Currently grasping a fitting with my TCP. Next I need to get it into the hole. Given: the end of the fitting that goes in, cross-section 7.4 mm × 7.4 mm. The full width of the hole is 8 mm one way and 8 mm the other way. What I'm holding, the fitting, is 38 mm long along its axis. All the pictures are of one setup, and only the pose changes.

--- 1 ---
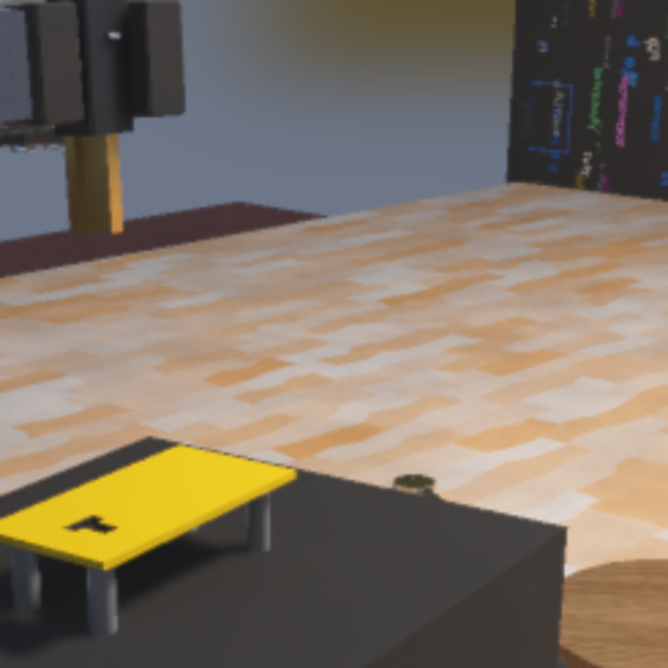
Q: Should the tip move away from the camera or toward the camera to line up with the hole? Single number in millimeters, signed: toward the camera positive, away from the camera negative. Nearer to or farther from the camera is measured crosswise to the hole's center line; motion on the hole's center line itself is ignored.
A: -3
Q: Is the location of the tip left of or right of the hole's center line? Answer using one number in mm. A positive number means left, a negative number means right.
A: -3
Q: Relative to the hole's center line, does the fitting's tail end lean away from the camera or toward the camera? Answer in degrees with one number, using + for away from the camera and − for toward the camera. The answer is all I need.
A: 3

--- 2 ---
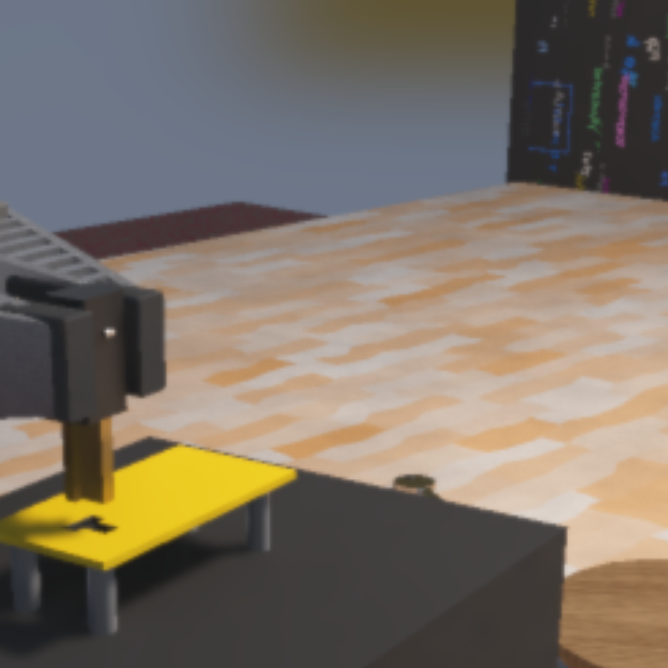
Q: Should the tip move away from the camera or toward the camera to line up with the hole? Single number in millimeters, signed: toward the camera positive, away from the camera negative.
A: 0
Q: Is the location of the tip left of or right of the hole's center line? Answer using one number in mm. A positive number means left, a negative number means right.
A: 0
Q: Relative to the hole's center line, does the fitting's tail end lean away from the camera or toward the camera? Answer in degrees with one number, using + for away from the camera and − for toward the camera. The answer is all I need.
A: 0
